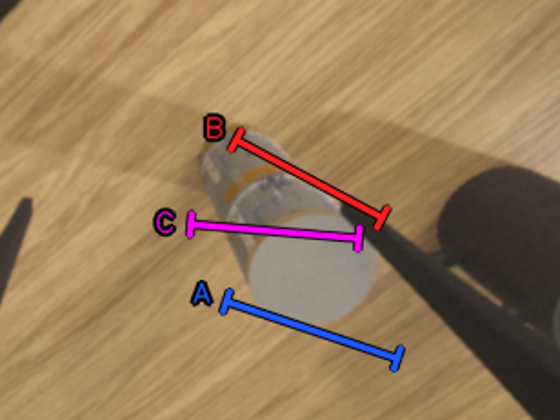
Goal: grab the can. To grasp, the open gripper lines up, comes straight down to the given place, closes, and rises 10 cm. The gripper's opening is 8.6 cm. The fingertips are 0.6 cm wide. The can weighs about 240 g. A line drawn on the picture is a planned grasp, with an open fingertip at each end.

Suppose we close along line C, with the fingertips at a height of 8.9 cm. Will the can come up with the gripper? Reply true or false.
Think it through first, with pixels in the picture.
Open fingertips: (190, 224) and (358, 238)
Way in: clear.
The fingers overlap it by 4.5 cm from their tips.
Width at the pads: 5.2 cm
Once gripped, the pads press on it about 5° from head-on.
Weight: about 240 g
Center of mass: (266, 204), 0.5 cm horizontally from the middle of where it's gripped
The pads can hold that.
Answer: true
